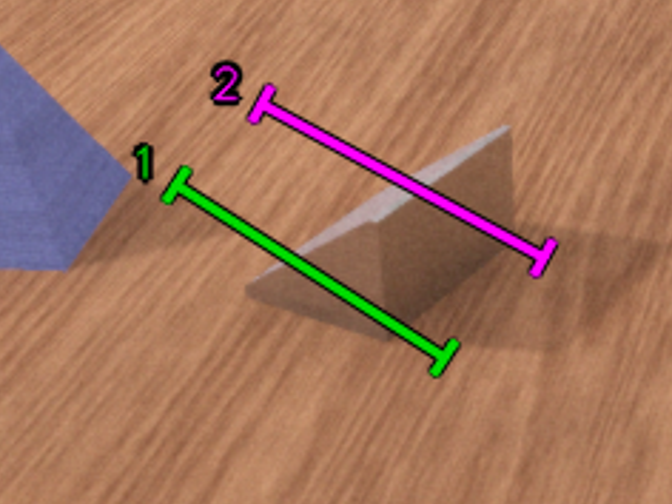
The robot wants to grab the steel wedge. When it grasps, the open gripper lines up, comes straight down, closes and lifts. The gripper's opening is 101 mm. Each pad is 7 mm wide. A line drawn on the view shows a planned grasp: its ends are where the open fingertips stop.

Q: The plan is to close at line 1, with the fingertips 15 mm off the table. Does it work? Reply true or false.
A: false
